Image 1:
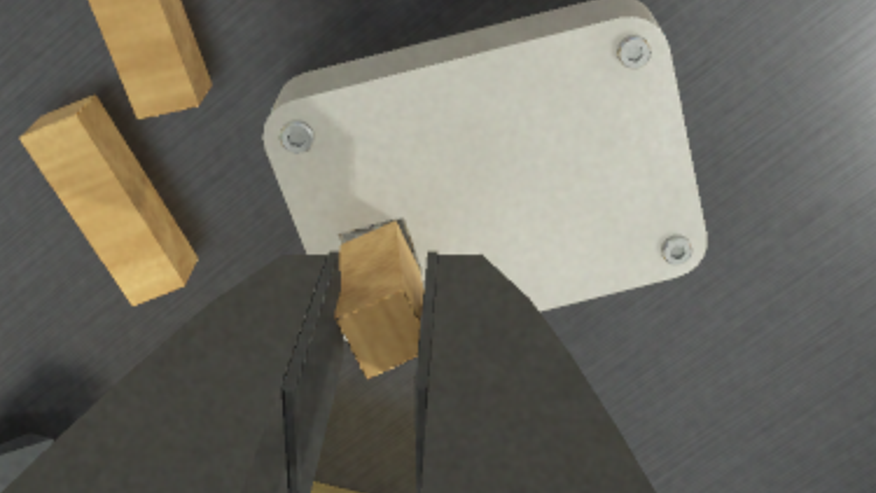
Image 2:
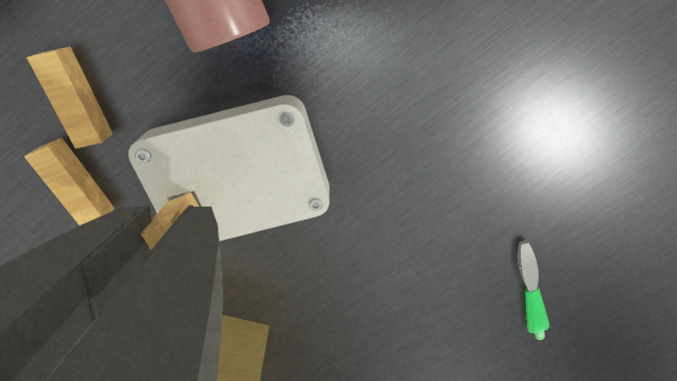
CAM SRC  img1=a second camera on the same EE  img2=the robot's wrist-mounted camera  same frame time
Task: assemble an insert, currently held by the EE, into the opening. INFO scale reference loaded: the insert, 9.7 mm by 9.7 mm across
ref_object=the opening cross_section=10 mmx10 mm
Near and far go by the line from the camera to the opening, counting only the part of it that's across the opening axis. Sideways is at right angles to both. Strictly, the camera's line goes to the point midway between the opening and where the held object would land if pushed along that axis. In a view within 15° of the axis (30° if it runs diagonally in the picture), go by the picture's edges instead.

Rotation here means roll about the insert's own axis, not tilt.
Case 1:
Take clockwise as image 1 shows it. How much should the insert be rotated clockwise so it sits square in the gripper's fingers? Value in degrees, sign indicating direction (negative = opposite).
23
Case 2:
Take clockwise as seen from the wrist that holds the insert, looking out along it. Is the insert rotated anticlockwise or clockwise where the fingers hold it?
Anticlockwise
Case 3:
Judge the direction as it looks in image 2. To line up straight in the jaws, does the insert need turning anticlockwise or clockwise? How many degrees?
Clockwise, 23°
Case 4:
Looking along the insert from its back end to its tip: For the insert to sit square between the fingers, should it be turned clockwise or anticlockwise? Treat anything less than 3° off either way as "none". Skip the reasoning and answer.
Clockwise
